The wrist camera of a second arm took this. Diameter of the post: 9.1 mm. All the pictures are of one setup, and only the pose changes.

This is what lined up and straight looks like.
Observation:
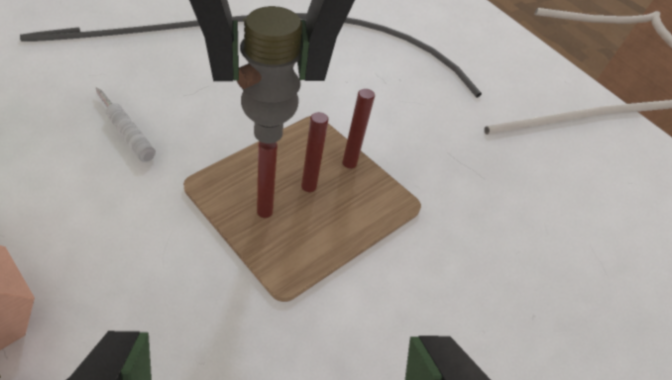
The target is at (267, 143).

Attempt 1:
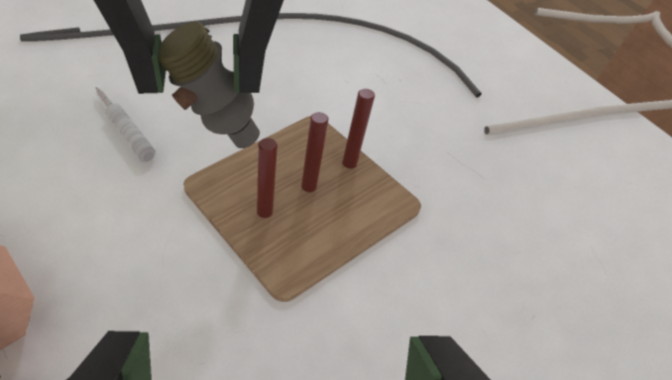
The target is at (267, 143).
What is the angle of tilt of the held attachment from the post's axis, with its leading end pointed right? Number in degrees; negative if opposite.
+28
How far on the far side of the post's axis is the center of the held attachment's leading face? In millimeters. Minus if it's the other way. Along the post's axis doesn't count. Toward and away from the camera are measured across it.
-0.7
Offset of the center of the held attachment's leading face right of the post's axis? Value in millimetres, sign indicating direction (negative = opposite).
-9.5
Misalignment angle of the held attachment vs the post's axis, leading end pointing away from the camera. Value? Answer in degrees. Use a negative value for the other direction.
0
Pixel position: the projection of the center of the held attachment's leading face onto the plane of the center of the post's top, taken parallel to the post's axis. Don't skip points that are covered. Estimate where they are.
(247, 144)
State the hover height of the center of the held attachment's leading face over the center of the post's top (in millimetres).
4.0 mm

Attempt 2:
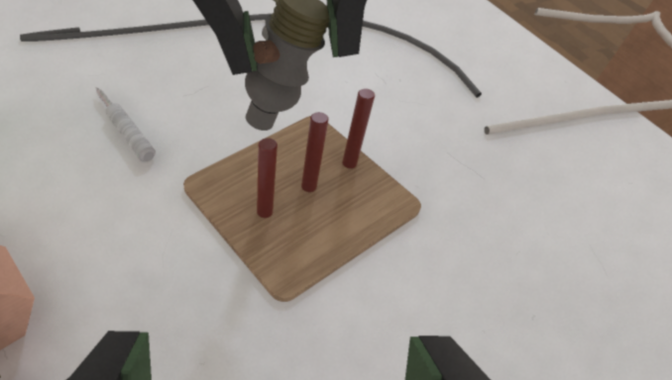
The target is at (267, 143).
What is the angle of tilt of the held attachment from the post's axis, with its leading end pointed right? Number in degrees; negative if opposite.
-17
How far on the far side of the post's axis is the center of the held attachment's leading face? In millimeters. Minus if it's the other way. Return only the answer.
+1.8
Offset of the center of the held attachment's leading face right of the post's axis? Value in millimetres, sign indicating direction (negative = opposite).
-4.3
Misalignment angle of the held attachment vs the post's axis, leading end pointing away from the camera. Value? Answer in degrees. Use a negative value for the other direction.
-5
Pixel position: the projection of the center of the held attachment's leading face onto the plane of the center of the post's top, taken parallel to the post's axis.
(258, 140)
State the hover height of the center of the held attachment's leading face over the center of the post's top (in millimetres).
11.8 mm

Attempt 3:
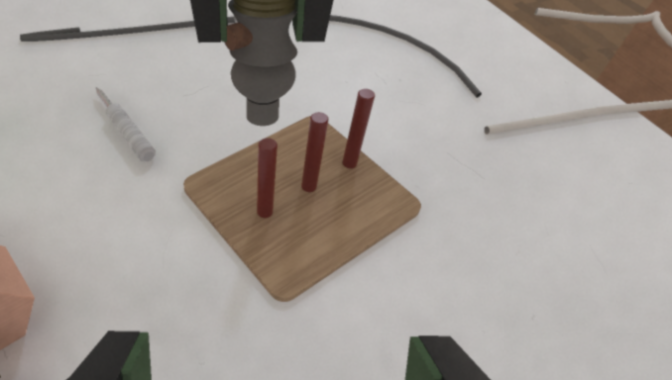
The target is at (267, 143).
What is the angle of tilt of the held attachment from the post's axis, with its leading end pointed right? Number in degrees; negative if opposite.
+1
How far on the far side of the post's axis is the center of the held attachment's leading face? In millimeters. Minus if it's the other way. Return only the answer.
-12.8
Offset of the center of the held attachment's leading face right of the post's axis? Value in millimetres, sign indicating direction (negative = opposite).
-2.7
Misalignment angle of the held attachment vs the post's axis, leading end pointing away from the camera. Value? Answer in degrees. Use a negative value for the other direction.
-9
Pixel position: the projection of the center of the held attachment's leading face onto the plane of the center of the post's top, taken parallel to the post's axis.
(261, 163)
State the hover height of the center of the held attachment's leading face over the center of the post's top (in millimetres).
26.8 mm

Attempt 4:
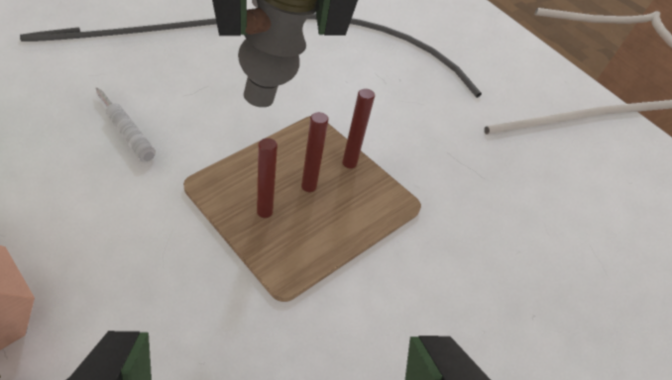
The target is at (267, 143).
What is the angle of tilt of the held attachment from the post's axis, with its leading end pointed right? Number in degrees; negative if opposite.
-12
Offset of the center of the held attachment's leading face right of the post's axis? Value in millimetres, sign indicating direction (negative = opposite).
-4.8
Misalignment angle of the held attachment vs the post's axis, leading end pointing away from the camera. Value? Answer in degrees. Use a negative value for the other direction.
-3
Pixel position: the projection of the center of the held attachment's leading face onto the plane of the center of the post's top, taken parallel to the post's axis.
(257, 143)
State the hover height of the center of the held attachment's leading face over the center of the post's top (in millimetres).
26.3 mm
